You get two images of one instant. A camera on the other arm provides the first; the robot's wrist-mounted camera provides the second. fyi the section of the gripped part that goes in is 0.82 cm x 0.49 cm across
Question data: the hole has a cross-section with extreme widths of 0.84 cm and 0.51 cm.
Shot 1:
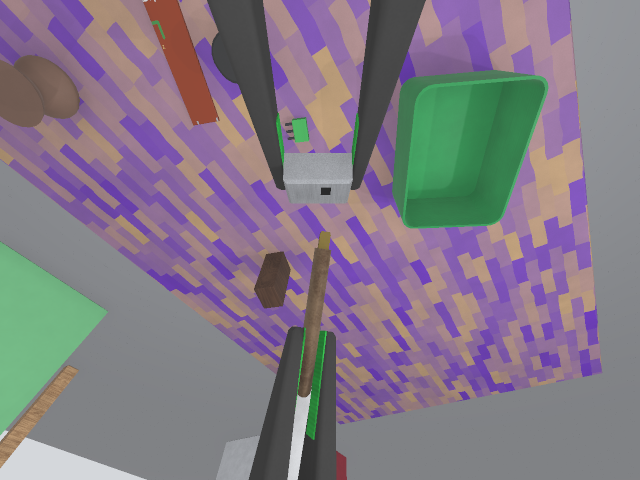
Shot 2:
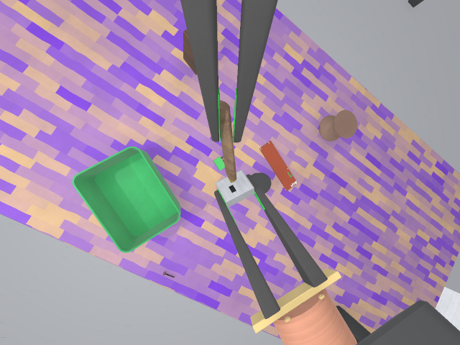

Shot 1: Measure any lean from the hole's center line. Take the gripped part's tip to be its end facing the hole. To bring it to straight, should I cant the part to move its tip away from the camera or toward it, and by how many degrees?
Tip away from the camera, 14°
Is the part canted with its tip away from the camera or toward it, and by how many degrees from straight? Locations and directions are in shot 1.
Tip toward the camera, 14°
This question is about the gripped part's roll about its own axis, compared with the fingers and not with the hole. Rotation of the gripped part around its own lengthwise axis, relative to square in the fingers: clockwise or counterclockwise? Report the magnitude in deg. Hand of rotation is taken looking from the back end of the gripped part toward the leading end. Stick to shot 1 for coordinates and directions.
counterclockwise, 22 degrees
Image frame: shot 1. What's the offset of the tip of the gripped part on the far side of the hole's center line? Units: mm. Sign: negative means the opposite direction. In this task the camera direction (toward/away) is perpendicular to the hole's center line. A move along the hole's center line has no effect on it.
-3
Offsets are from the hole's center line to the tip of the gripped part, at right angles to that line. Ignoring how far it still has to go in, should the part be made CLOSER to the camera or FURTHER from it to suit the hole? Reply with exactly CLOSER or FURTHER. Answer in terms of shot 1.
FURTHER
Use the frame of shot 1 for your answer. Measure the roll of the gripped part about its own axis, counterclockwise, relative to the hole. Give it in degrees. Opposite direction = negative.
-4
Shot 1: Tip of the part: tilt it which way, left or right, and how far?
9° to the left
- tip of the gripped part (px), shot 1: (325, 231)
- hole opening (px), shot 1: (325, 191)
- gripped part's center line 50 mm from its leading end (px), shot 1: (310, 336)
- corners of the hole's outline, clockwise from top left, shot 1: (320, 187), (331, 187), (330, 195), (320, 195)
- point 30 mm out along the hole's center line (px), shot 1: (326, 248)
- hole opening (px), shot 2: (232, 188)
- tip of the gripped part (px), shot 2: (231, 180)
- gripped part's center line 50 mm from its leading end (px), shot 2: (225, 133)
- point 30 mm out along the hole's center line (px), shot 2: (228, 173)
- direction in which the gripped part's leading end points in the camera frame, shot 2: [0.09, 0.75, 0.66]
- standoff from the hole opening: 23 mm
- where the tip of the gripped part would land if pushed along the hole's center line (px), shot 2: (234, 190)
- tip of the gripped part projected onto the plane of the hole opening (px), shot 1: (325, 188)
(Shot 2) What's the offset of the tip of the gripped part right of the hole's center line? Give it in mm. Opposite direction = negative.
1
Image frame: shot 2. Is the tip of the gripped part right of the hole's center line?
yes
